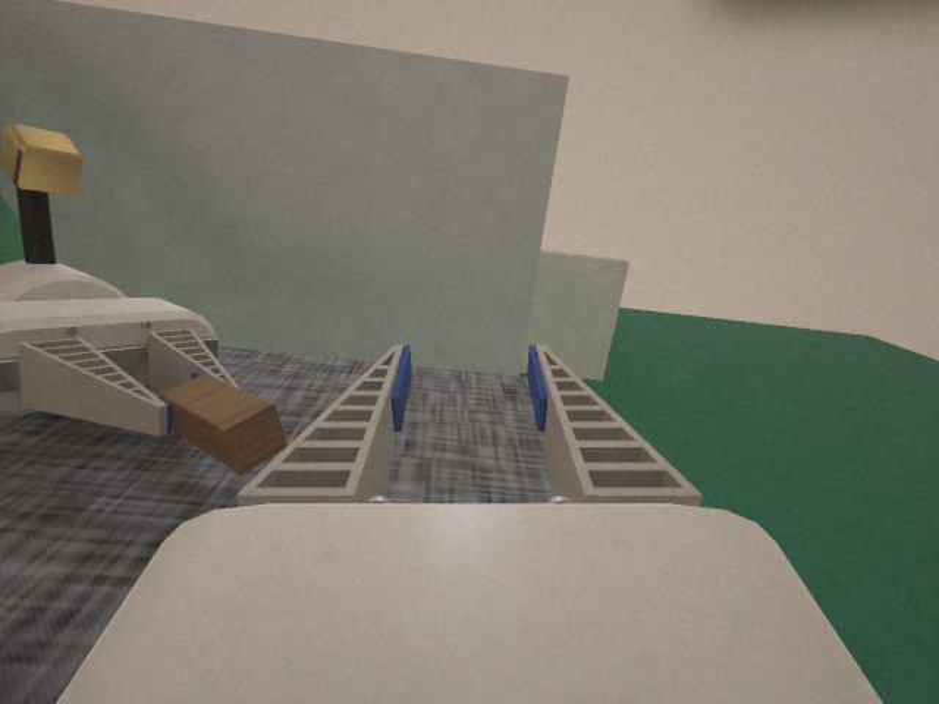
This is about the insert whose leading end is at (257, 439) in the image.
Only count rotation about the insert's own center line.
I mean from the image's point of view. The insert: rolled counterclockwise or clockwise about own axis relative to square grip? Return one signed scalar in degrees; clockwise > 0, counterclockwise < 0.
-17.2
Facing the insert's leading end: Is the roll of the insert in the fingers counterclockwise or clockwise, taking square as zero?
Counterclockwise
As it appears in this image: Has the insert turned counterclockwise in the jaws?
Yes
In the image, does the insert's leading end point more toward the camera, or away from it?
Toward
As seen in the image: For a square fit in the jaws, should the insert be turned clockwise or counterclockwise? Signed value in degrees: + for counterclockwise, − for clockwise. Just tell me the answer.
-17.2
